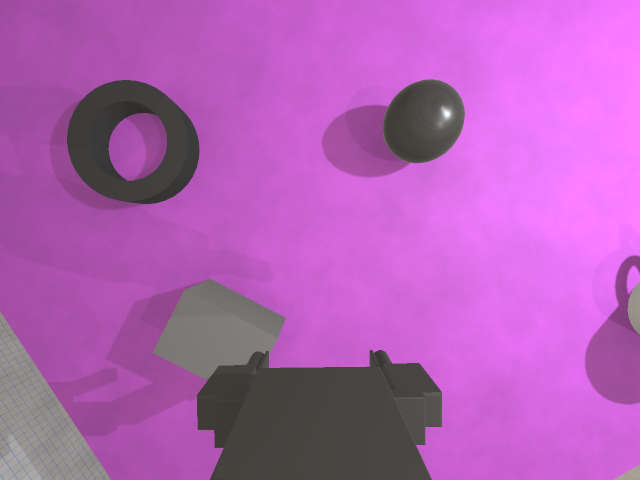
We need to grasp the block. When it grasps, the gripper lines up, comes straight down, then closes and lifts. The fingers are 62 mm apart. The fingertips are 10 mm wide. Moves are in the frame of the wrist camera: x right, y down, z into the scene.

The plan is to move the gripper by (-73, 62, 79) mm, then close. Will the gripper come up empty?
Yes.

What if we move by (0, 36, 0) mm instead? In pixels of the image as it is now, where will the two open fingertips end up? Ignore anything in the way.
(269, 416) and (369, 415)

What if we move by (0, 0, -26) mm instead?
(258, 383) and (379, 381)

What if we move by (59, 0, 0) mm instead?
(364, 359) and (464, 357)

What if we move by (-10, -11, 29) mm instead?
(263, 325) and (347, 324)

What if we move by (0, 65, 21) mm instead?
(275, 437) and (363, 436)

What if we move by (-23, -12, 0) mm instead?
(231, 339) and (332, 337)

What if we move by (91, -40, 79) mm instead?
(383, 276) and (449, 275)

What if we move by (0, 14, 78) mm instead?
(286, 334) and (352, 333)
